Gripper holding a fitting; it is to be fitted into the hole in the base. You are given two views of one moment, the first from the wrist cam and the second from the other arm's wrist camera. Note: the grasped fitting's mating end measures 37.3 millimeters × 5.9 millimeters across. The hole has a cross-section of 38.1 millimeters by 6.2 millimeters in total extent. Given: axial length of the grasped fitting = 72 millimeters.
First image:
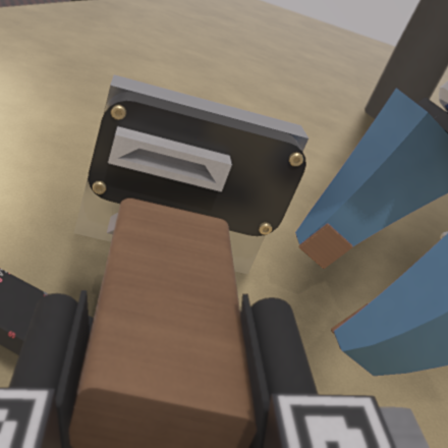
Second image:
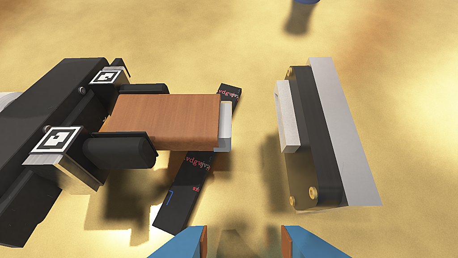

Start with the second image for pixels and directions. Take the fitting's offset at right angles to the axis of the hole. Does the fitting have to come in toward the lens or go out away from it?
in
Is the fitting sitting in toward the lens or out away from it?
out
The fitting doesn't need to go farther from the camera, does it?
No, it doesn't.
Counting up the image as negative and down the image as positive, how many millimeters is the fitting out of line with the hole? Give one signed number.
+3.8 mm
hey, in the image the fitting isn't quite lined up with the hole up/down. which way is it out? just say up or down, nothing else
down
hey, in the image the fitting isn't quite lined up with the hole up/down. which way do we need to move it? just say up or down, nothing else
up
